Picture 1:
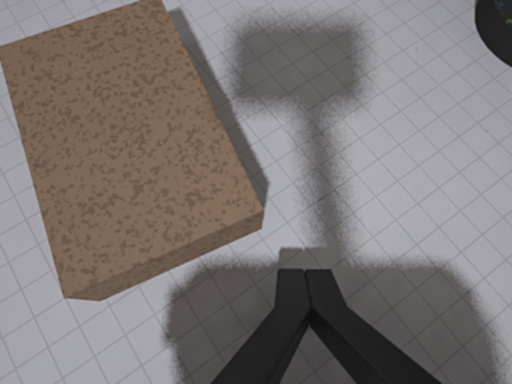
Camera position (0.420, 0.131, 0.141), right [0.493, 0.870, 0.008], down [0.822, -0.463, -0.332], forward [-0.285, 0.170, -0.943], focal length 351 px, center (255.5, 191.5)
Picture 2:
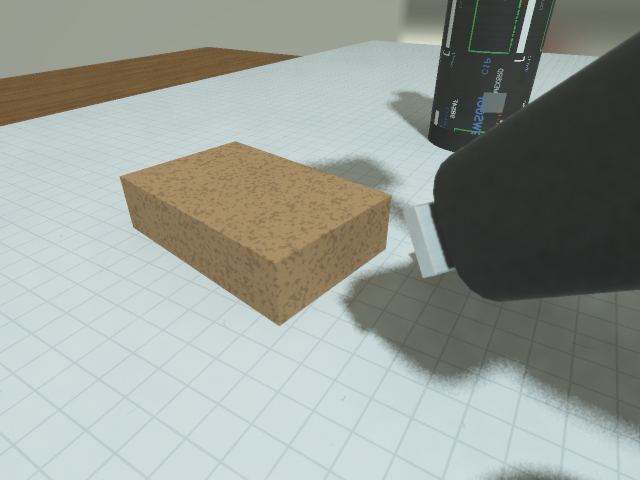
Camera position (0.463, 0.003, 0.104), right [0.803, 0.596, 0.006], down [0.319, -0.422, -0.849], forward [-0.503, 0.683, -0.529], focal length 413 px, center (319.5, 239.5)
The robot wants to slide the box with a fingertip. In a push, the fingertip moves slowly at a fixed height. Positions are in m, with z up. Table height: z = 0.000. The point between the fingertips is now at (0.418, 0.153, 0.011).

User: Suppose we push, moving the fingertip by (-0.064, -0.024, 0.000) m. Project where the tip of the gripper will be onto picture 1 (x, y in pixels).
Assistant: (167, 167)

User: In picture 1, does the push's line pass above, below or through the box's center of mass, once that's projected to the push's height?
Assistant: Through it

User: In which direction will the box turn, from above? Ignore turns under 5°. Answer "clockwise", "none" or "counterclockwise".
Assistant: none
